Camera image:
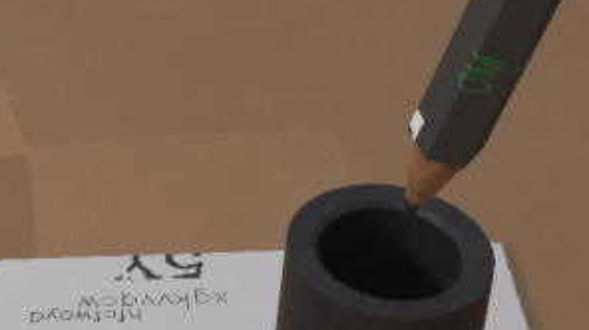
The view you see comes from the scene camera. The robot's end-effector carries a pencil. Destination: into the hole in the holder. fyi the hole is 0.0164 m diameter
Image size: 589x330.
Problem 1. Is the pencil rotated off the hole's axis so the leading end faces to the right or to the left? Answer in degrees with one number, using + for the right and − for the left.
-11
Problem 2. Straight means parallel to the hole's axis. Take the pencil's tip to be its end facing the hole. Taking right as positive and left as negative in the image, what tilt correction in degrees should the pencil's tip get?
11°
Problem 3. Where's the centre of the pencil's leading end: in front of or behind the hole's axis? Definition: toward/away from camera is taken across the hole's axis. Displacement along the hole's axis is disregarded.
behind
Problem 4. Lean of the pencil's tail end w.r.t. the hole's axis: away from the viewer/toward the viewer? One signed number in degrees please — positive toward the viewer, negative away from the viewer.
13
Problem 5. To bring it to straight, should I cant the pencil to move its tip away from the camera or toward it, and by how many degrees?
Tip toward the camera, 13°
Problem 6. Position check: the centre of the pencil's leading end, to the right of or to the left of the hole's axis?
right
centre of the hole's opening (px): (390, 248)
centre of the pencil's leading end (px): (407, 215)
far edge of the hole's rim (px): (396, 204)
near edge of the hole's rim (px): (383, 295)
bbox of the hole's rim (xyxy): [318, 203, 462, 296]
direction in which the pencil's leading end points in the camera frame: [-0.16, 0.68, 0.71]
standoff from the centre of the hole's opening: 2 mm
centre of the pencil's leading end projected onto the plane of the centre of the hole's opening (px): (404, 229)
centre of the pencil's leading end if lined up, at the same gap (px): (392, 234)
